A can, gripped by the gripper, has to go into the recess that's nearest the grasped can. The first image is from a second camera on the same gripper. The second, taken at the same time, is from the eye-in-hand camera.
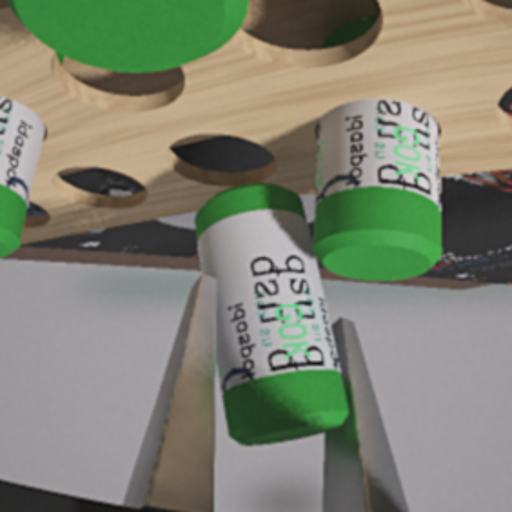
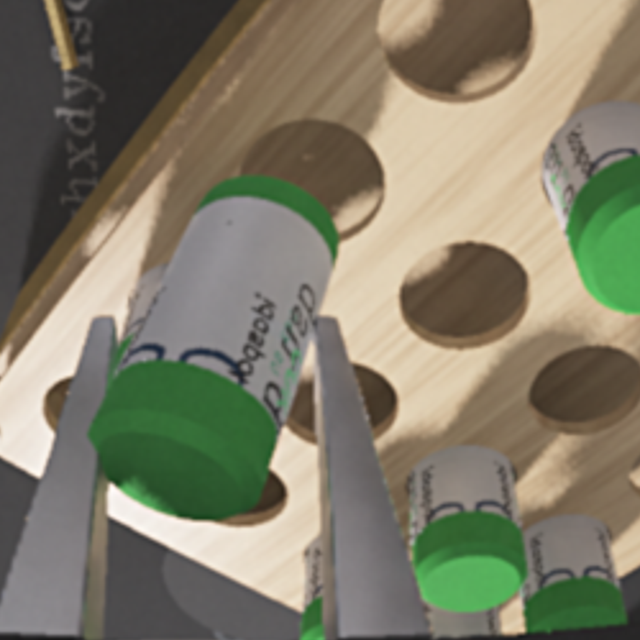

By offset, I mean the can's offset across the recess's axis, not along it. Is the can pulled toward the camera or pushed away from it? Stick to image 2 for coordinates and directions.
pushed

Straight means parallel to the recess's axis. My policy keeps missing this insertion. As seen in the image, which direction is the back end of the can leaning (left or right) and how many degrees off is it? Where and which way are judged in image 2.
Left, 10.6 degrees

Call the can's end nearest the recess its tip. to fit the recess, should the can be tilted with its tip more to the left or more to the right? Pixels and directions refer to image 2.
left

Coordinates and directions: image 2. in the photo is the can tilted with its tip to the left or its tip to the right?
right

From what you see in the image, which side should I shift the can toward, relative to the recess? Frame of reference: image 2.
The right

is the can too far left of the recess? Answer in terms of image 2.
yes

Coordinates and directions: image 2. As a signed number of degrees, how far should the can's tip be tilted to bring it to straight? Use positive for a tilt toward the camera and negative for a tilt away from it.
-10.0°

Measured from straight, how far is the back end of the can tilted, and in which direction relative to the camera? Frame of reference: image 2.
10.0°, away from the camera

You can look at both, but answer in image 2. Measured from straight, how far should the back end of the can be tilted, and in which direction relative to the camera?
10.0°, toward the camera
